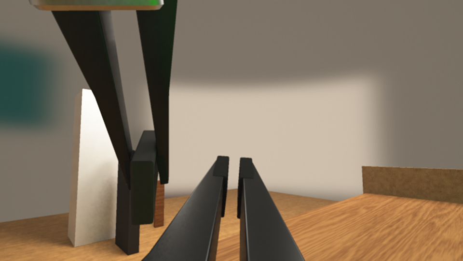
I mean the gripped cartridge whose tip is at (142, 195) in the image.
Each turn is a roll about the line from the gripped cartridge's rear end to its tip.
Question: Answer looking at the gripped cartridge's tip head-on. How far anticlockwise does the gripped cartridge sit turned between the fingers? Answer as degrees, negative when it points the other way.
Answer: -8
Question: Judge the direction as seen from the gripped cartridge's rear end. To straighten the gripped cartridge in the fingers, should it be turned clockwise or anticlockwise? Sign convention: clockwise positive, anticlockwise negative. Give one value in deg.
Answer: 8
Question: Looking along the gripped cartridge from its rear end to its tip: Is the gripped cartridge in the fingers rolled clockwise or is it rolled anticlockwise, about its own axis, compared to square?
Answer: anticlockwise
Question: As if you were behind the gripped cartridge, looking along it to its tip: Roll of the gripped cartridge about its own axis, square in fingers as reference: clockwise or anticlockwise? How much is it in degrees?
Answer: 8 degrees anticlockwise
